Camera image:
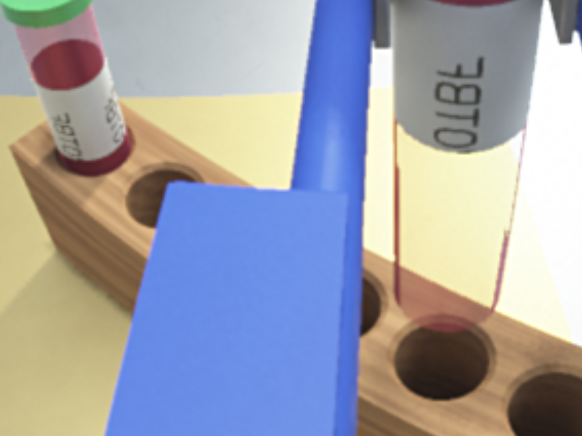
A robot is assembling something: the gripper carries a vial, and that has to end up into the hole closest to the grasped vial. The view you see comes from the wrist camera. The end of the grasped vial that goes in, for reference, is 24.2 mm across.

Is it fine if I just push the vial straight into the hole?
Yes. It's lined up and straight, so slide it straight in.
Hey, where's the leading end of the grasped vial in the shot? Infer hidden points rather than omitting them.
(447, 289)
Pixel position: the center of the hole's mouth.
(441, 358)
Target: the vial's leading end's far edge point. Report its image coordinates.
(450, 252)
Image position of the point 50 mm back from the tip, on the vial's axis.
(458, 149)
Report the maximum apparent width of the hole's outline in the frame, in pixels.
96 px
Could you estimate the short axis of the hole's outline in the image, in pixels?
78 px
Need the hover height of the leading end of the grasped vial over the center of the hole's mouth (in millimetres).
36 mm
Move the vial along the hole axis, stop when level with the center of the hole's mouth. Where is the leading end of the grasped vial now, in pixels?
(442, 358)
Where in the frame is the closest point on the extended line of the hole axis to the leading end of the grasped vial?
(447, 289)
